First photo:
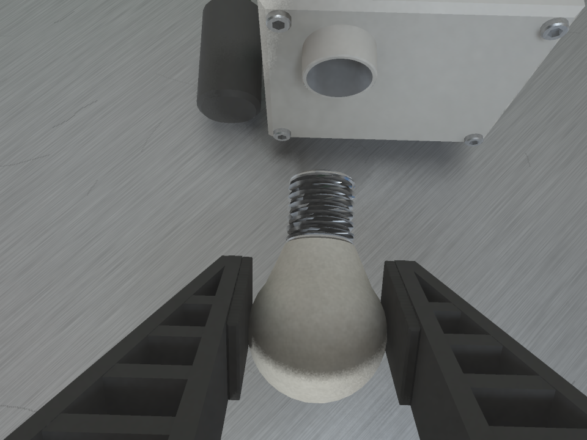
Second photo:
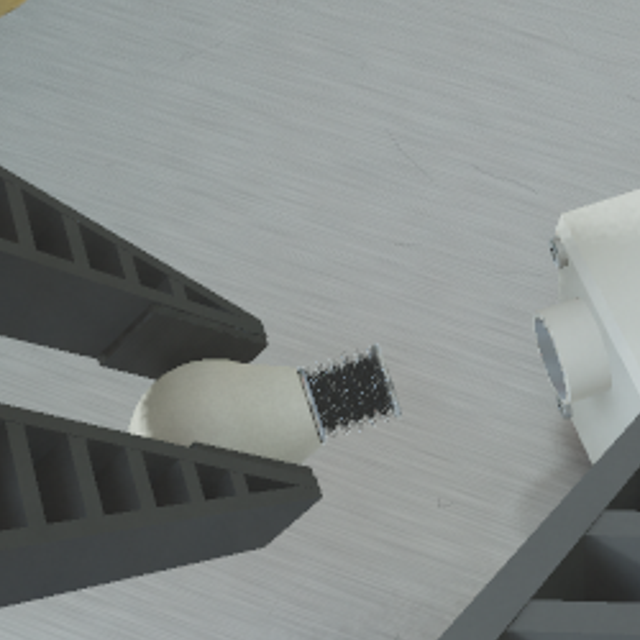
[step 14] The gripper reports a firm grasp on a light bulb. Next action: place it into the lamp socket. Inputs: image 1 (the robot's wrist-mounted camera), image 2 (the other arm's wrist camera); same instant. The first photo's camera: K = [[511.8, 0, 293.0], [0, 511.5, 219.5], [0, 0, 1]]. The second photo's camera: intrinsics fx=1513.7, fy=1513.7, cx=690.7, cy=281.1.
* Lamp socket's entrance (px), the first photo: (339, 79)
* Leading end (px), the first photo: (322, 181)
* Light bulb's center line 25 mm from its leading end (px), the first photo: (318, 280)
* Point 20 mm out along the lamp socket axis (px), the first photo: (339, 143)
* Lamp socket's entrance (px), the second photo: (550, 358)
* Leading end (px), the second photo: (389, 379)
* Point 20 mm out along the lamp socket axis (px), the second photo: (461, 389)
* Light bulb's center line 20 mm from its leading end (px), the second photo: (294, 411)
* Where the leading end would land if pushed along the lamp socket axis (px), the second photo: (541, 328)
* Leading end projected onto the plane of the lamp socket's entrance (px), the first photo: (323, 68)

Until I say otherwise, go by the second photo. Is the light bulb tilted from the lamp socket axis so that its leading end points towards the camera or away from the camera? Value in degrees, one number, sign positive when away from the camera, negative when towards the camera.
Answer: -2

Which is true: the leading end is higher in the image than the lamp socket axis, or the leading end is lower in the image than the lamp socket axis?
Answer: Higher

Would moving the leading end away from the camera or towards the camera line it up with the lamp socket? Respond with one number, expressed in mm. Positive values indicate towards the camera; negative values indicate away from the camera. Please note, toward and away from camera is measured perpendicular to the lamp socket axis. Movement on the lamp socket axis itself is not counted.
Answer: -1.6

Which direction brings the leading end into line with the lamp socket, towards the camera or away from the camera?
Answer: Away

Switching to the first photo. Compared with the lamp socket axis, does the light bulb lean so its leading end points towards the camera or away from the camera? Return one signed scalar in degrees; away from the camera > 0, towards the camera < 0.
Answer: -1

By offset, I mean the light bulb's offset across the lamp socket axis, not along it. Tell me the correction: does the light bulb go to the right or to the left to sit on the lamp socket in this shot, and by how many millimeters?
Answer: To the right, 4.4 millimeters

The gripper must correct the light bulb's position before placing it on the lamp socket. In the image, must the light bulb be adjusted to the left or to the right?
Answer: To the right
